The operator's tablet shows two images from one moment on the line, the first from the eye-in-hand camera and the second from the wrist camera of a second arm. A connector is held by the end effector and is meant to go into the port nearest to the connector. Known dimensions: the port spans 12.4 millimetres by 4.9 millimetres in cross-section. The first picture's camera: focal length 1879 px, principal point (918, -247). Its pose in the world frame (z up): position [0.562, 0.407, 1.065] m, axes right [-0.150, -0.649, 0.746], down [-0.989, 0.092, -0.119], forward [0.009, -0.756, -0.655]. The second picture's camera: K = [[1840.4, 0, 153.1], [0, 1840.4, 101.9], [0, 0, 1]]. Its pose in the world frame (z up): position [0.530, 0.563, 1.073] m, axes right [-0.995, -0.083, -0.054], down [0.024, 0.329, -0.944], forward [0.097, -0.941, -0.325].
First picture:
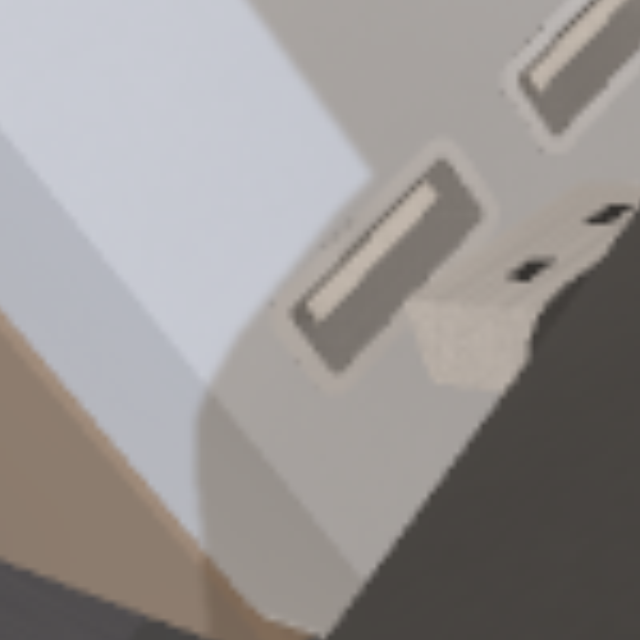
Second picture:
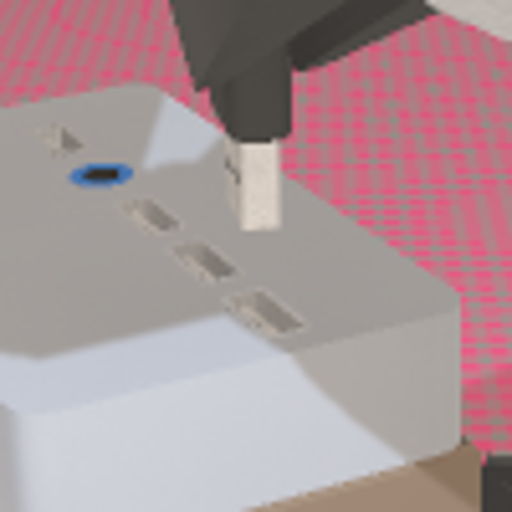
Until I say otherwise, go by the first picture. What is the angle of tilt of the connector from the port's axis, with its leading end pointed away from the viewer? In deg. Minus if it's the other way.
-3
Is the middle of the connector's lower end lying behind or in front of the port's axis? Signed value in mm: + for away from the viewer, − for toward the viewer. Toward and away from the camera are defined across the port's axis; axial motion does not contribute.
-2.9
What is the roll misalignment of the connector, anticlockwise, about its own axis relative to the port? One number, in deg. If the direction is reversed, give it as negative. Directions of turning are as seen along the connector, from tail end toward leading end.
-16
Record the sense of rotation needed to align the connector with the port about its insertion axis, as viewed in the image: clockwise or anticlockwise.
anticlockwise
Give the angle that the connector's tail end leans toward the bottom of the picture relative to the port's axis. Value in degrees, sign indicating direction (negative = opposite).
-1
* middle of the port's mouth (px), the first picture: (390, 262)
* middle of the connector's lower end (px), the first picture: (508, 277)
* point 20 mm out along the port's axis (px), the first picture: (620, 286)
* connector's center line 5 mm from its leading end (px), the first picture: (575, 283)
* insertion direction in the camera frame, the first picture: [-0.75, 0.12, 0.65]
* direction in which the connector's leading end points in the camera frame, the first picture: [-0.78, 0.12, 0.62]
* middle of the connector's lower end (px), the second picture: (253, 214)
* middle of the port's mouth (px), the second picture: (265, 312)
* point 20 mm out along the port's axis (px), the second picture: (259, 167)
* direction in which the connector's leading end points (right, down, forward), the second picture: [0.04, 0.96, 0.28]
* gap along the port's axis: 14.8 mm
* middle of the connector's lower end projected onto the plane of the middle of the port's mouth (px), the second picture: (257, 322)
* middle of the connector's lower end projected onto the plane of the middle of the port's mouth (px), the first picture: (344, 260)
